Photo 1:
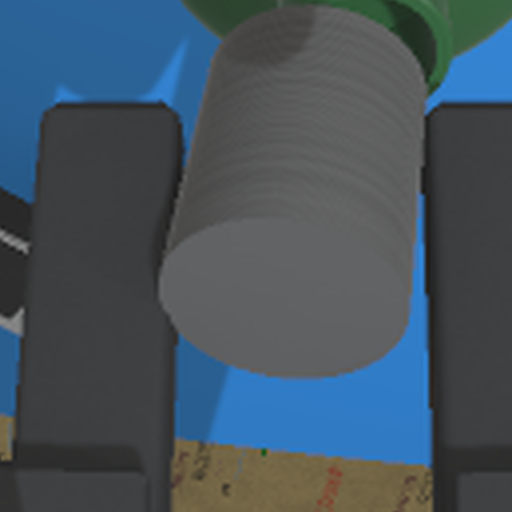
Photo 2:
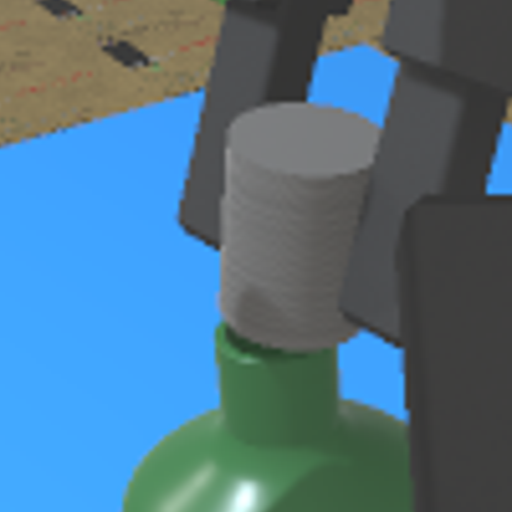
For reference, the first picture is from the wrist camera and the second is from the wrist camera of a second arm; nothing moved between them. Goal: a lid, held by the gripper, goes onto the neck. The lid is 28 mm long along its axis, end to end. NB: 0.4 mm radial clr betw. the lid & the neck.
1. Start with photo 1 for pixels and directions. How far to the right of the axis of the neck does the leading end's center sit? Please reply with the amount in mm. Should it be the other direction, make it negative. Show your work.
Leading end at x=317, y=88, neck at x=365, y=55
Gap along the axis ≈ 5.6 mm
Pushed straight on, it lands at x=317, y=55
Its miss has a component of 48.2 px left
Scale that way ≈ 9.75 px/mm
Offset = 48.2 / 9.75 = 4.9 mm
Final answer: -4.9
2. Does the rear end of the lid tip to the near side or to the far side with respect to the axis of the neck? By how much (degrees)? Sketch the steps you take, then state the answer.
Leading end at x=317, y=88
20 mm back along its center line: x=293, y=238
If it were straight, that would be at x=318, y=227
The difference has a component of 11.5 px to the far side
At about 8.11 px/mm, that's 11.5 / 8.11 = 1.4 mm
Its rear end leans asin(1.4 / 20) = 4° that way, so its leading end points to the near side
Final answer: 4° to the far side
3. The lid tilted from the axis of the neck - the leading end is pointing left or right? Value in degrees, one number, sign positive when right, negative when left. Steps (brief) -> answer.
Leading end at x=317, y=88
20 mm back along its center line: x=293, y=238
If it were straight, that would be at x=318, y=227
The difference has a component of 25.6 px left
At about 11.22 px/mm, that's 25.6 / 11.22 = 2.3 mm
Its rear end leans asin(2.3 / 20) = 7° that way, so its leading end points right
Final answer: +7
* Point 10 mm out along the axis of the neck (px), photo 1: x=368, y=116
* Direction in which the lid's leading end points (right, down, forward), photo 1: [0.11, -0.66, 0.74]
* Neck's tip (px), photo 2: x=274, y=329
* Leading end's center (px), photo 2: x=294, y=309
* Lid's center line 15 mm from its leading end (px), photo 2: x=301, y=218
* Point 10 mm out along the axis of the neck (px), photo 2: x=269, y=270
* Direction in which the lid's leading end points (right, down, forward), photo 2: [-0.03, 0.88, 0.47]
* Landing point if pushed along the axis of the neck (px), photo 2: x=296, y=342
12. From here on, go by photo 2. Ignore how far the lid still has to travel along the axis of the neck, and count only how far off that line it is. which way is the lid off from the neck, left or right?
right
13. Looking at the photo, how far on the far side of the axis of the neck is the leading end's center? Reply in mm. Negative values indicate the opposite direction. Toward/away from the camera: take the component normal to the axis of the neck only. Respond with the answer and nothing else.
-3.9
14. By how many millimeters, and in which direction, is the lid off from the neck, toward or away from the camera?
3.9 mm toward the camera
